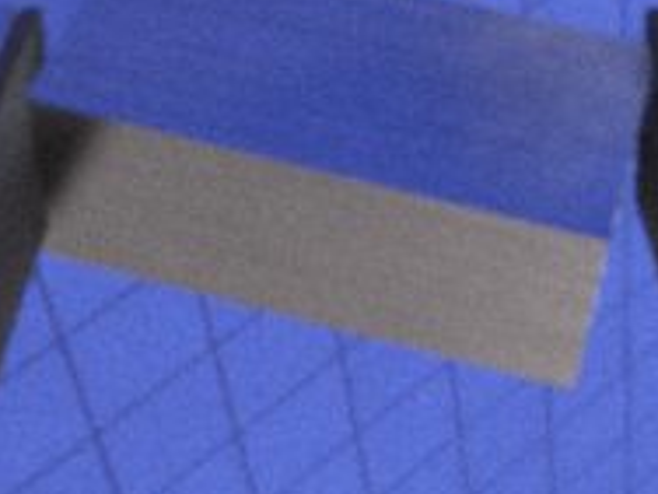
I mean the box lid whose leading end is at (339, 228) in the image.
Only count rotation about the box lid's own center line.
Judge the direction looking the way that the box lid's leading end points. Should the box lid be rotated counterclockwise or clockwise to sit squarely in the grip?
counterclockwise
